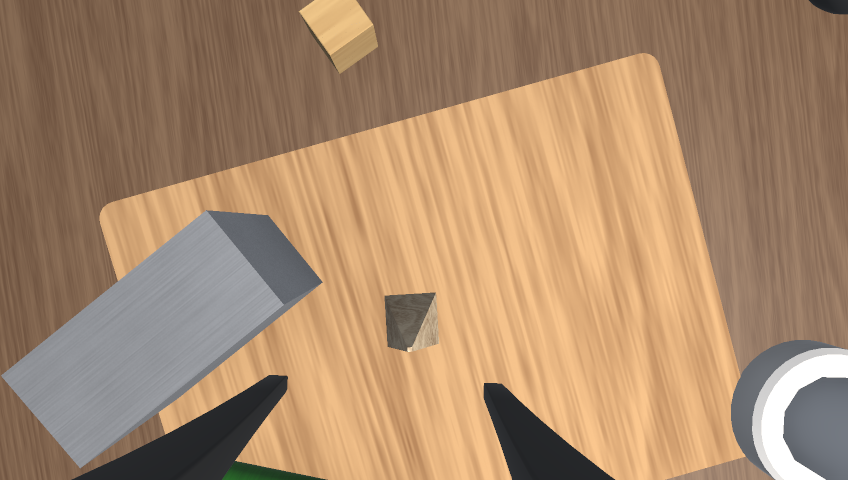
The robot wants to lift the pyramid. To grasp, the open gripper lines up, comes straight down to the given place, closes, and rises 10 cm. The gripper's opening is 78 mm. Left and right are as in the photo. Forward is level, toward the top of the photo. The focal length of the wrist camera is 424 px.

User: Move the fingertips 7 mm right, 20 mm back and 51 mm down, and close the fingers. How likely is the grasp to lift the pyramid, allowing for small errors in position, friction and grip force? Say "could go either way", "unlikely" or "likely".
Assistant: unlikely

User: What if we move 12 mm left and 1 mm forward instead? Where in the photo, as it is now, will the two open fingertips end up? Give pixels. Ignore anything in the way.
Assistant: [258, 379] and [454, 386]

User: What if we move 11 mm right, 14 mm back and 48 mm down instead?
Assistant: [338, 374] and [490, 380]

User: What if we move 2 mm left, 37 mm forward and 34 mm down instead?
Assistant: [304, 278] and [468, 285]
